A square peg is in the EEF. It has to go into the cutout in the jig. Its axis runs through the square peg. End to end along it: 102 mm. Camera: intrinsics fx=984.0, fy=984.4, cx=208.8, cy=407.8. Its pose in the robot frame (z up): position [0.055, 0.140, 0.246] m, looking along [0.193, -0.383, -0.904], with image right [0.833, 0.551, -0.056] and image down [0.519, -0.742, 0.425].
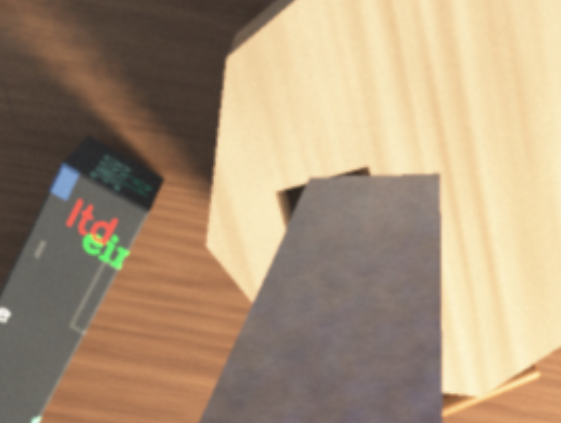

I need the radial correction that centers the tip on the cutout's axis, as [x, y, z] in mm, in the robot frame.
[4.3, -11.0, 0.0]
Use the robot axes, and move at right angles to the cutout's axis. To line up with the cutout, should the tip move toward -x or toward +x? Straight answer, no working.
+x
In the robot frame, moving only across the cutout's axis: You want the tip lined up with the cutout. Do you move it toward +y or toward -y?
-y
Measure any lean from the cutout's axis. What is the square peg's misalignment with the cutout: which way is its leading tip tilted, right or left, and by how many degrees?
Right, 8 degrees
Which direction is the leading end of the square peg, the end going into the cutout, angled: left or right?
right
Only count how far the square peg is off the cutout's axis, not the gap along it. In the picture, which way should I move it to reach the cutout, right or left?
left
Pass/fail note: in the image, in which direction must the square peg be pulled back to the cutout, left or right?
Left
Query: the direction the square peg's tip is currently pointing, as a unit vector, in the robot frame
[0.10, 0.12, -0.99]
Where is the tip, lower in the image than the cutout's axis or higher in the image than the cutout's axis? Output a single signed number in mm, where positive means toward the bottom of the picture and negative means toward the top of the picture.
-11.6
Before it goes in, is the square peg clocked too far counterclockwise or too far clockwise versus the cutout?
clockwise
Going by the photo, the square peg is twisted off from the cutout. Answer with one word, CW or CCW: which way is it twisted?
CW
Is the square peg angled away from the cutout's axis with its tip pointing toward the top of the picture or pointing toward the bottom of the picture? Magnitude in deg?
2 degrees up
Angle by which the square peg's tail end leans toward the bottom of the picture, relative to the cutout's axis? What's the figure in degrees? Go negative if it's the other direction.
2
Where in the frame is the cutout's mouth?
[332, 224]
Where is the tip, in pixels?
[374, 238]
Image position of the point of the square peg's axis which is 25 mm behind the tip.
[363, 300]
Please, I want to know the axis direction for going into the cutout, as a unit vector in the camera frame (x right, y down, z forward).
[0.06, -0.42, 0.90]
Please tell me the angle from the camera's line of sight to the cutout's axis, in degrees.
15
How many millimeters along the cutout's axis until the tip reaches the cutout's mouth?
52.0 mm
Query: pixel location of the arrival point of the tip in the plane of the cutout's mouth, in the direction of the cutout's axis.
[348, 165]
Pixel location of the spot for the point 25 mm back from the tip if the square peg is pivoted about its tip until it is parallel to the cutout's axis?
[394, 293]
